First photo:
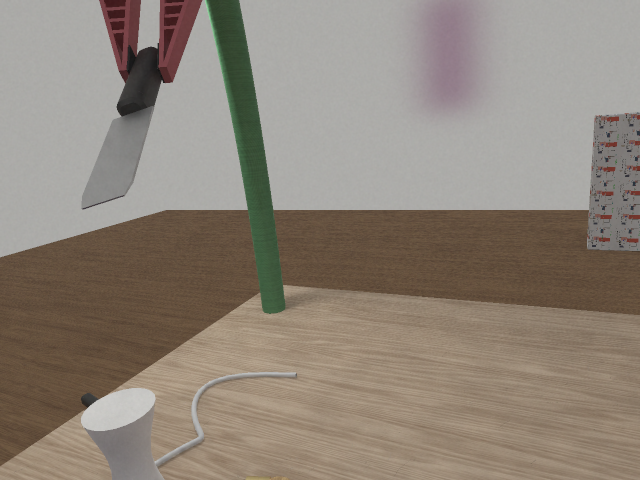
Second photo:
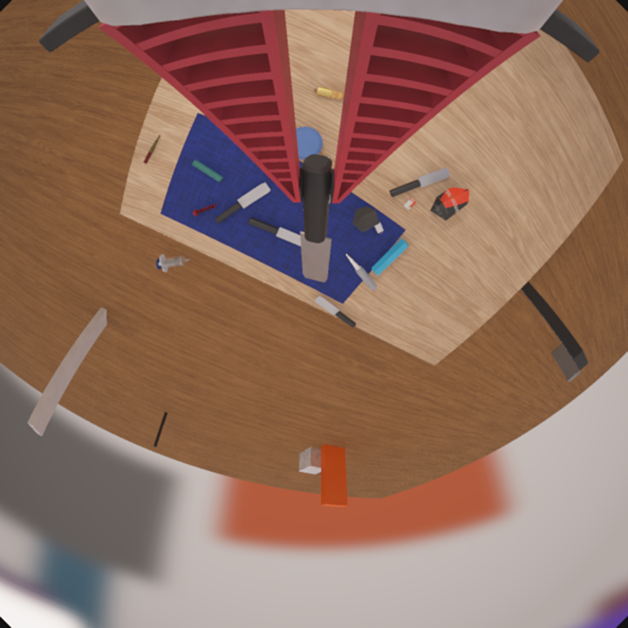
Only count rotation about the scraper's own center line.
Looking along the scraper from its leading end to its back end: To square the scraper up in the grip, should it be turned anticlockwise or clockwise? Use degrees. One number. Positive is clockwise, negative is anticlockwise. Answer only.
14
